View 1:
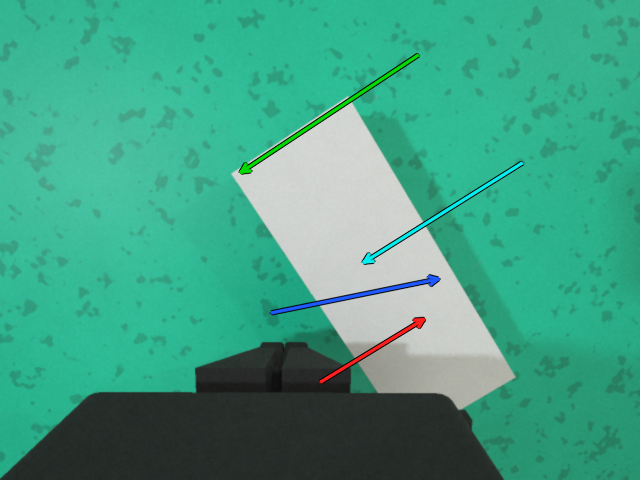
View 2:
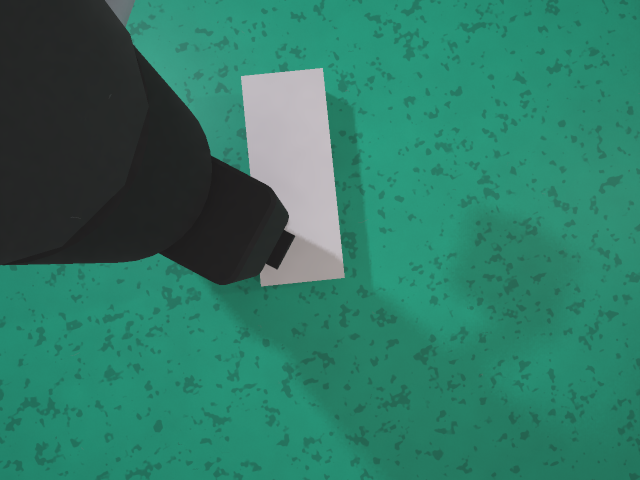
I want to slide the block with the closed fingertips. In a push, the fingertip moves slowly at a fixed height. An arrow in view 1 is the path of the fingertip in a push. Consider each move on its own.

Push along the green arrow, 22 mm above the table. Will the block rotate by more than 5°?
Yes.

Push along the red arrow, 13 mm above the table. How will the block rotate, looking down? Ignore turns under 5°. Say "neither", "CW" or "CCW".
CCW
